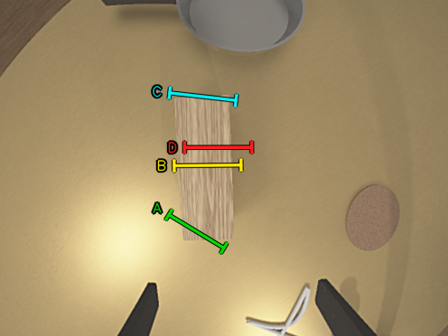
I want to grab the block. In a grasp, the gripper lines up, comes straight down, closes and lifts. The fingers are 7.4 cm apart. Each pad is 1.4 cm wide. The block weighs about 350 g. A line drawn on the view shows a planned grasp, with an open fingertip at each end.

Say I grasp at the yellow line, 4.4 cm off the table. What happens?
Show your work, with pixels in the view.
Open fingertips: (174, 165) and (241, 165)
Way in: clear.
The fingers overlap it by 3.3 cm from their tips.
Width at the pads: 5.2 cm
Once gripped, the pads press on it head-on.
Weight: about 350 g
Center of mass: (206, 167), 0.3 cm horizontally from the middle of where it's gripped
The pads can hold that.
Answer: It's held firmly, and lifts cleanly.
